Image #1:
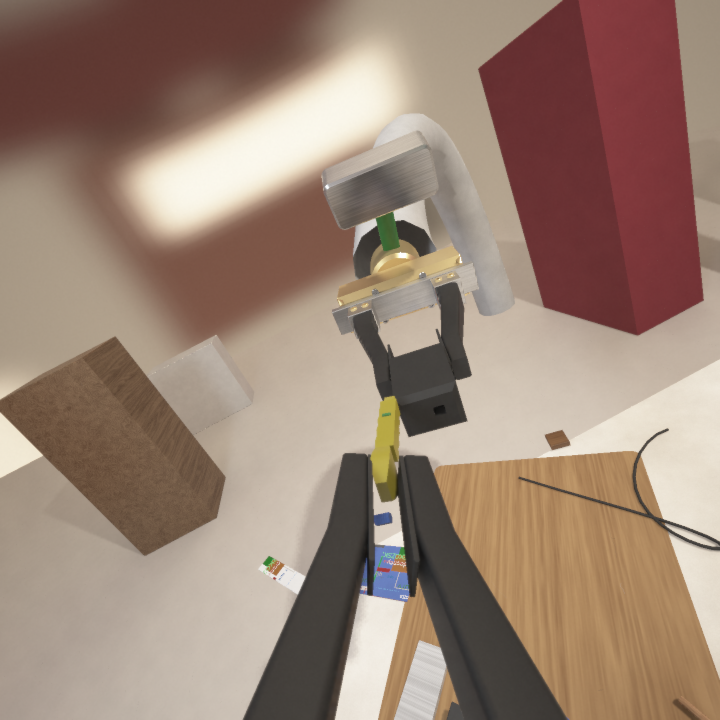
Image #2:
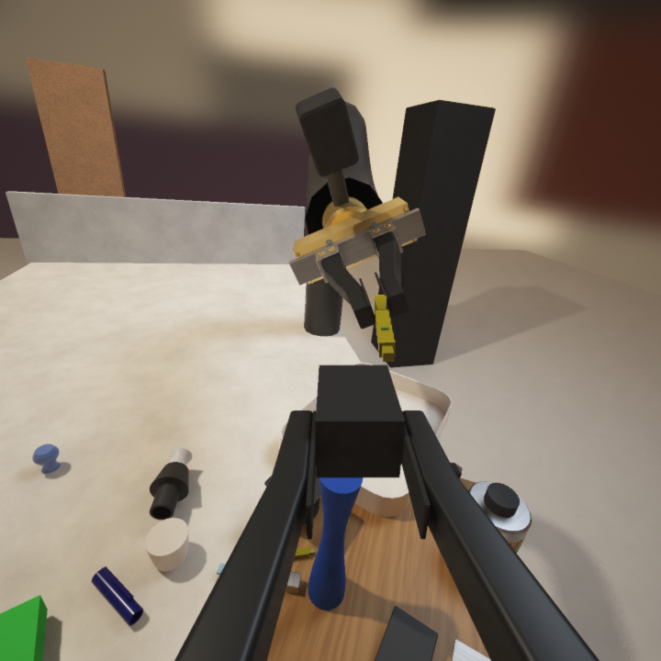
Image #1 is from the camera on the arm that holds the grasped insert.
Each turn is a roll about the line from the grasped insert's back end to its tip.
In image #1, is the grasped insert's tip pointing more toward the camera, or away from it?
Away

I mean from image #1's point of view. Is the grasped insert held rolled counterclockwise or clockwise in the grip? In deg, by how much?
Counterclockwise, 18°

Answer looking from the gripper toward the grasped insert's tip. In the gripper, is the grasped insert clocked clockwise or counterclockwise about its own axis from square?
Counterclockwise

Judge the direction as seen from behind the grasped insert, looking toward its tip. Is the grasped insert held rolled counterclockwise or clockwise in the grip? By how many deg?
Counterclockwise, 18°
